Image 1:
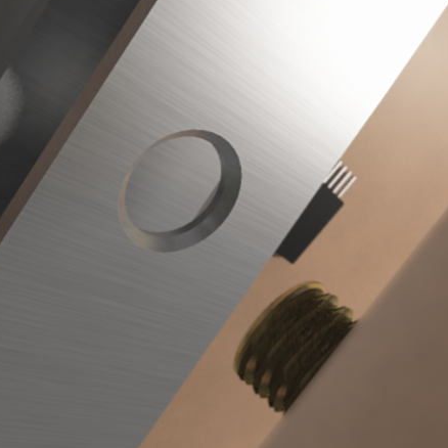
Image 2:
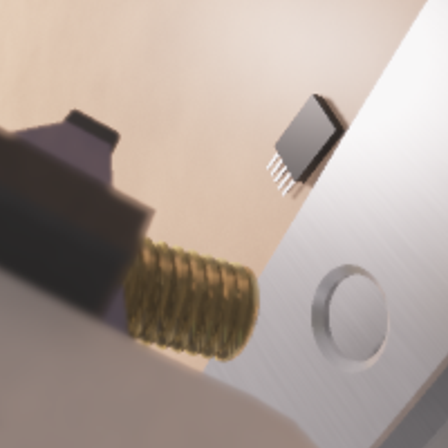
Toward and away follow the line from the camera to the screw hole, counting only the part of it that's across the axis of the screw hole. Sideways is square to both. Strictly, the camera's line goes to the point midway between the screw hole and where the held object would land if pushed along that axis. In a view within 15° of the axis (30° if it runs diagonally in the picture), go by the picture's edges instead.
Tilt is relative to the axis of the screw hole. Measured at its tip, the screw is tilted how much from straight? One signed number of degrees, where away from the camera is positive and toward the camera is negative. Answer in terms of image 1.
-17°
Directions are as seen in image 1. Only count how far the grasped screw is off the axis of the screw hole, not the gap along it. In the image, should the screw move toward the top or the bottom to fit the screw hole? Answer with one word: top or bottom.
top
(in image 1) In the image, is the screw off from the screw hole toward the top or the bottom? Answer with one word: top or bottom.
bottom
